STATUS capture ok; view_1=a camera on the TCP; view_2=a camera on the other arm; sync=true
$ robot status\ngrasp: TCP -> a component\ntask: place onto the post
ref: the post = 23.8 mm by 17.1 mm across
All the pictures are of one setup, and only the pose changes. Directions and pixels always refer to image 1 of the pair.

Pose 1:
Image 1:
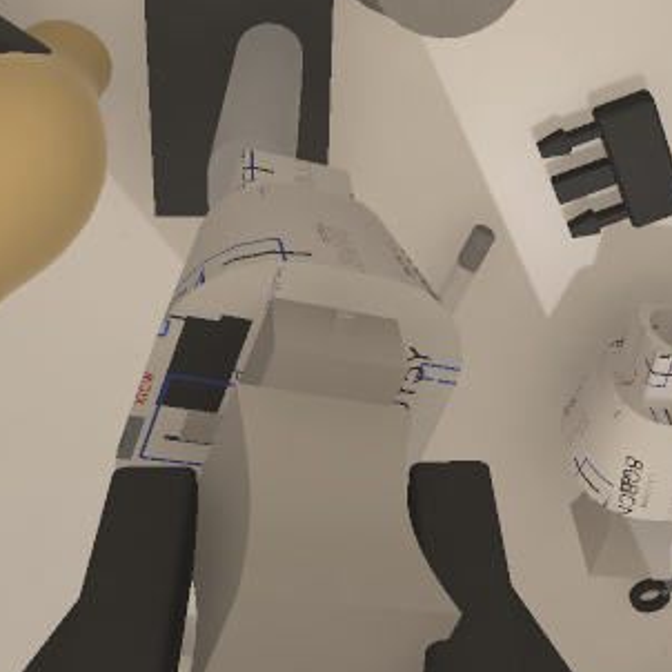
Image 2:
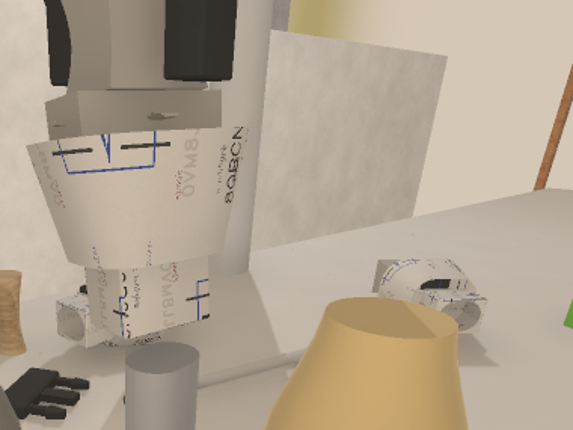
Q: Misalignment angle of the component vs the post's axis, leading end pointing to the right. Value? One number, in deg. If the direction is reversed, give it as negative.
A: -6
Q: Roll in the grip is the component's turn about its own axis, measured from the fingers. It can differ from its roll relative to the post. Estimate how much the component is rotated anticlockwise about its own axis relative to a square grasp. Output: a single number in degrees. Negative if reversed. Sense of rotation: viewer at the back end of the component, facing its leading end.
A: -18
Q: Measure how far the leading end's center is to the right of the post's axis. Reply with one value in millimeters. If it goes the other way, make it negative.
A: 6
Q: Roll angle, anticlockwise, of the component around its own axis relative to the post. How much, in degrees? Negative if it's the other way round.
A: -18
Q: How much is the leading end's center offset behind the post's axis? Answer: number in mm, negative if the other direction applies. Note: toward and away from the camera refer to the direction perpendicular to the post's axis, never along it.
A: 0

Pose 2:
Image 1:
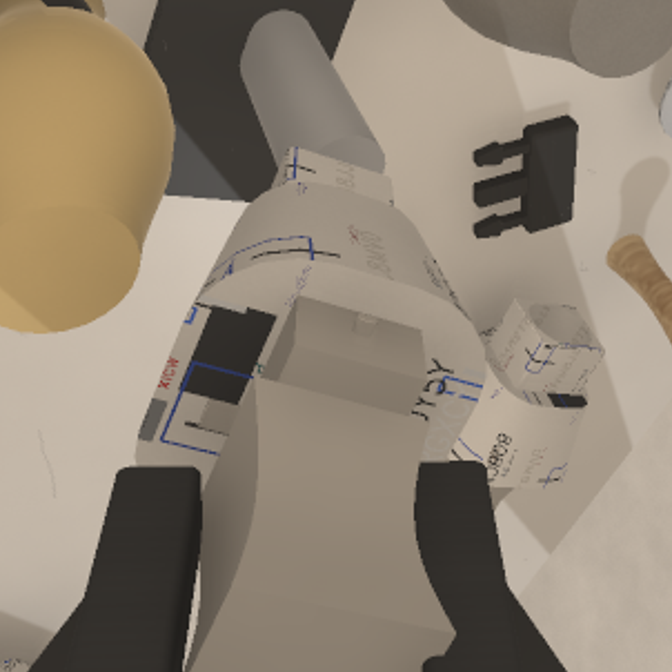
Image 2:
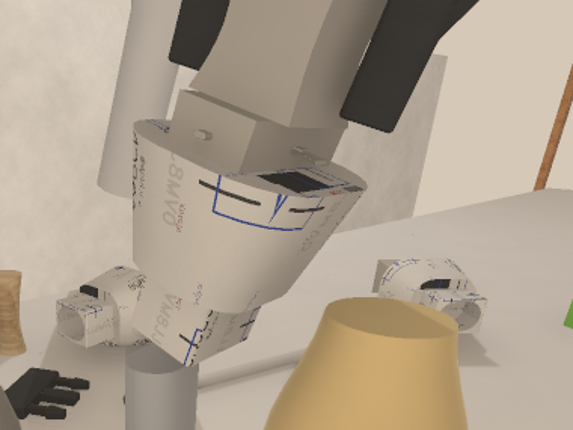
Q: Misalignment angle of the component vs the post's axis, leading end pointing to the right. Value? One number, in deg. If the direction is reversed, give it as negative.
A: 14
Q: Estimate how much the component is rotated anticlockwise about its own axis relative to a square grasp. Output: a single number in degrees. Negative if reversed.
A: -19
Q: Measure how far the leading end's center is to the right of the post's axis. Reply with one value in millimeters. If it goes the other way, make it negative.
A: -7
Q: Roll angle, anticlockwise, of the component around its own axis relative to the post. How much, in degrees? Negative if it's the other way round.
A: -2
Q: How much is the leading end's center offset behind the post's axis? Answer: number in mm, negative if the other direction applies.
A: -2

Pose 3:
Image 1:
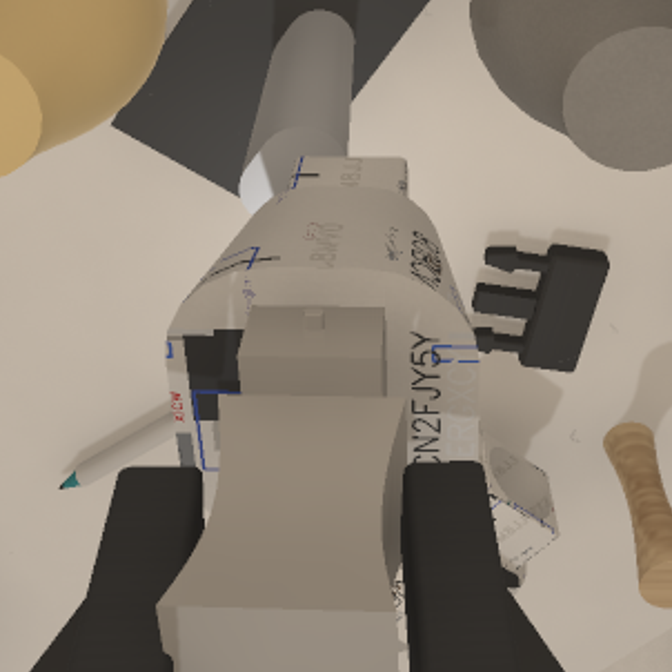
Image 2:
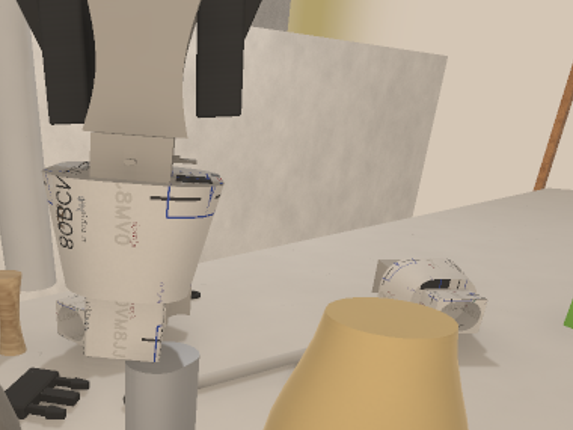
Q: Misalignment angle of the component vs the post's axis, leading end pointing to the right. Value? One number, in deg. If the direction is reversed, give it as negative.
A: 4
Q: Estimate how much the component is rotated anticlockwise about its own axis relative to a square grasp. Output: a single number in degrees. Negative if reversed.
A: 4
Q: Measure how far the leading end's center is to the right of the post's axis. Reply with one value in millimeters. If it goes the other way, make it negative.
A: 12
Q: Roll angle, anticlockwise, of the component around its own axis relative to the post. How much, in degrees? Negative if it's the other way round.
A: 36
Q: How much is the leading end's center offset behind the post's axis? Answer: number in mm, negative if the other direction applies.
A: 7

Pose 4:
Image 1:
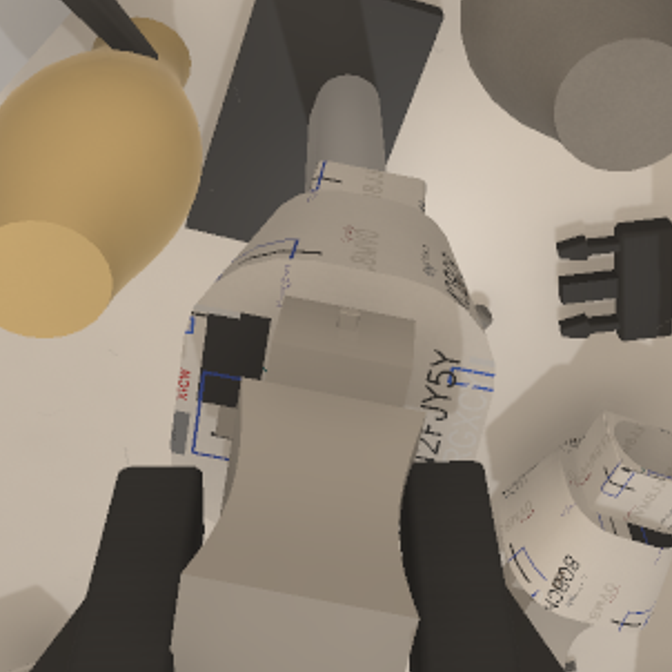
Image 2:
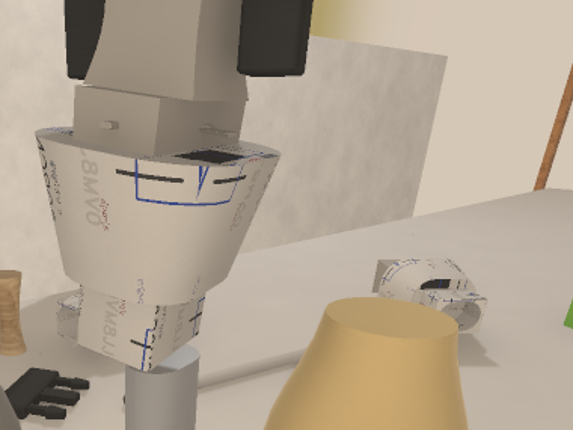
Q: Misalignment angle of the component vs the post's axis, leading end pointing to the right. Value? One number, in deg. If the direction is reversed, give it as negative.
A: 7
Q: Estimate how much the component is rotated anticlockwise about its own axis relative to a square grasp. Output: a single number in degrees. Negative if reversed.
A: -7
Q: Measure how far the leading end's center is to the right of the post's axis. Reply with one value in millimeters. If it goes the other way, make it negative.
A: 3
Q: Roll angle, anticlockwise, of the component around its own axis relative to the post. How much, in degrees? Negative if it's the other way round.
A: 9
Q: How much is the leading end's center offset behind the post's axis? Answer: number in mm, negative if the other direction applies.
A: -11

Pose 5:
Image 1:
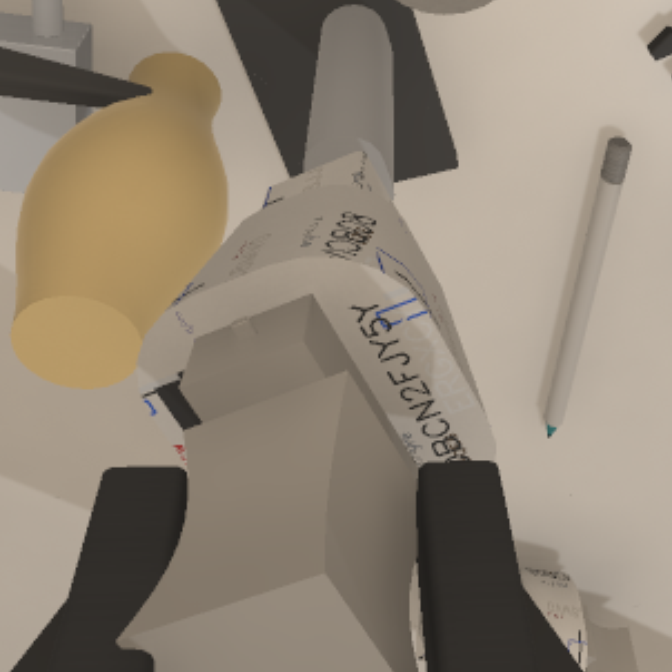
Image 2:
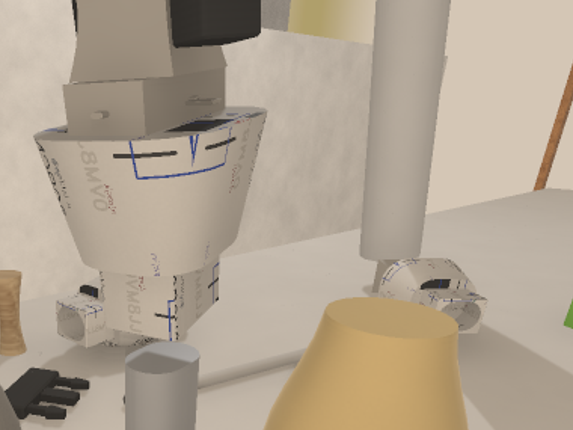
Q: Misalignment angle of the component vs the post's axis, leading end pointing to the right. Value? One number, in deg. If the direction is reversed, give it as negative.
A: 3
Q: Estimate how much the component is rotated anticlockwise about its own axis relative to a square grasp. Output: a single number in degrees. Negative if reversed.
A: 29
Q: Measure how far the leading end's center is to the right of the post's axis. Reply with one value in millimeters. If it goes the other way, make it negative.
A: 0
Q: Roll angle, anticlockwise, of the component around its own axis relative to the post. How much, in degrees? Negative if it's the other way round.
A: 10
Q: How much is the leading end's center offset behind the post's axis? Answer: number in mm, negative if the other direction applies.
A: 0
